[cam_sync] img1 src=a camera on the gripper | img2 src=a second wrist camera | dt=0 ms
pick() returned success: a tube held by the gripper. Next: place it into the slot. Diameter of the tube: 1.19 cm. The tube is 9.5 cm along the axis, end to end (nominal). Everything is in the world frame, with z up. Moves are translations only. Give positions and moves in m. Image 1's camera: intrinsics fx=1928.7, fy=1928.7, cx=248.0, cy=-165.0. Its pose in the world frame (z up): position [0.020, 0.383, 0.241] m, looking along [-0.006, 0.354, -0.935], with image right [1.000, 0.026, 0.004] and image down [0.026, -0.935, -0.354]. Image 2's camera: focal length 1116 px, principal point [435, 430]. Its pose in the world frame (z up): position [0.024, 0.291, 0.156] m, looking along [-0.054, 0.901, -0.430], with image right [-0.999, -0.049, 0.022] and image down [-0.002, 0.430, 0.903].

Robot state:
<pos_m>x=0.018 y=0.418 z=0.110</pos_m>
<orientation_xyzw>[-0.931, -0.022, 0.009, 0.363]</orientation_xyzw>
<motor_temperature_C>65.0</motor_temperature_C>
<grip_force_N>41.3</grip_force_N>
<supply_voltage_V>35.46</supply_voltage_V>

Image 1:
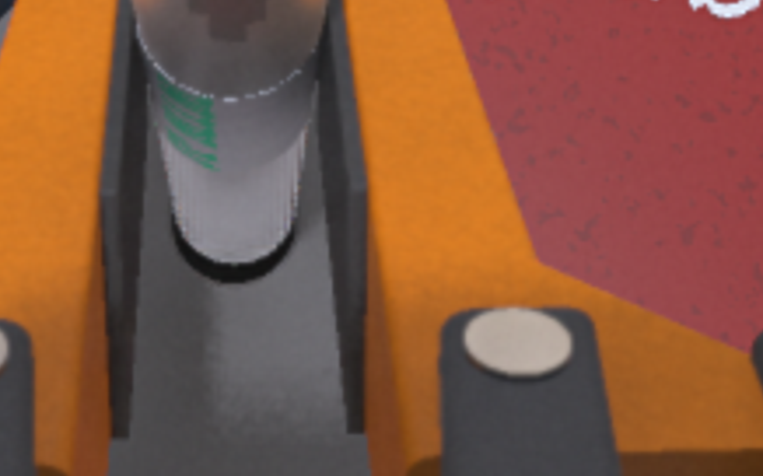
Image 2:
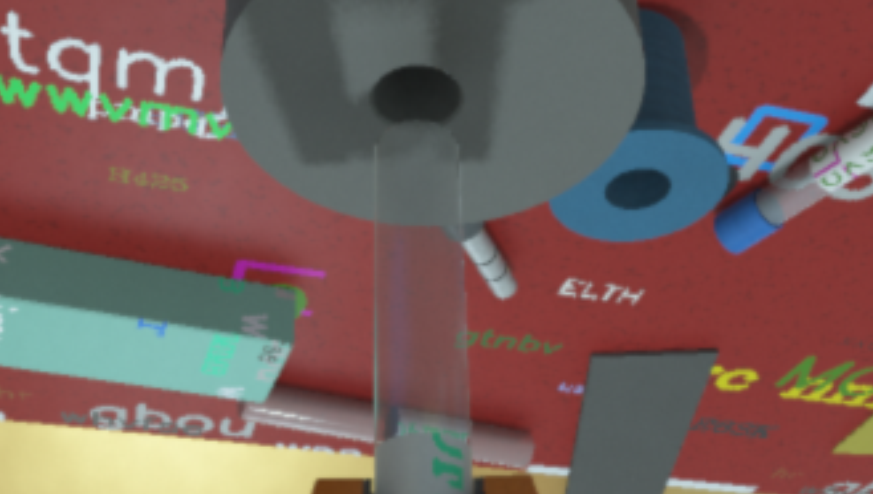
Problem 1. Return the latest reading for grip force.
41.3 N

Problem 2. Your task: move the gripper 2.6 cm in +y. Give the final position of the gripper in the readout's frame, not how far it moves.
x=0.018 y=0.444 z=0.110

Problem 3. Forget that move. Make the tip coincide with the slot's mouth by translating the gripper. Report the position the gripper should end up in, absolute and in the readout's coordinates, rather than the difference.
x=0.018 y=0.418 z=0.102
